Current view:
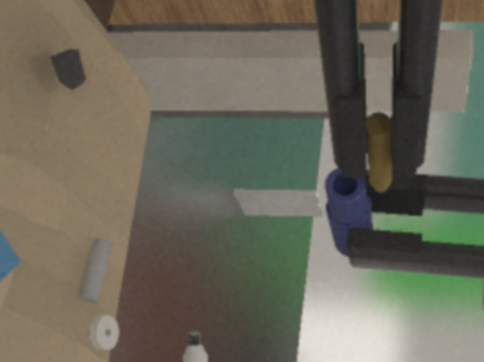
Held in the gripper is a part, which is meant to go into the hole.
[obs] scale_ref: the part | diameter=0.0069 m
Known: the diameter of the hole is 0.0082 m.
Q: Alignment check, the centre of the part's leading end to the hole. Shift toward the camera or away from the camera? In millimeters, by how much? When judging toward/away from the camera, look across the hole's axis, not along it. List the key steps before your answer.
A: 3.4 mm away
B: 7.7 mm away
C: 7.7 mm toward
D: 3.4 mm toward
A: Tip at (380, 186), hole at (344, 183)
Gap along the axis ≈ 1.7 mm
Pushed straight in, it lands at (380, 189)
Its miss has a component of 9.3 px toward the camera
Scale that way ≈ 2.76 px/mm
Offset = 9.3 / 2.76 = 3.4 mm
=> A
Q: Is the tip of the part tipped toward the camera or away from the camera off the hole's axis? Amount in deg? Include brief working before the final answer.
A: Tip at (380, 186)
20 mm back along its center line: (379, 146)
If it were straight, that would be at (379, 146)
The difference has a component of 0.0 px away from the camera
At about 3.14 px/mm, that's 0.0 / 3.14 = 0.0 mm
Its rear end leans asin(0.0 / 20) = 0° that way
=> 0°
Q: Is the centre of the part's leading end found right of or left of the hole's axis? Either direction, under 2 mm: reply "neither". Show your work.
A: Tip at (380, 186), hole at (344, 183)
Gap along the axis ≈ 1.7 mm
Pushed straight in, it lands at (380, 189)
Its miss has a component of 35.5 px right
Scale that way ≈ 3.1 px/mm
Offset = 35.5 / 3.1 = 11.5 mm
=> right
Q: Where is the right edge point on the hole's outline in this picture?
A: (357, 182)
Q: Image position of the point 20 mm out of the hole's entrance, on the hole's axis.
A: (338, 144)
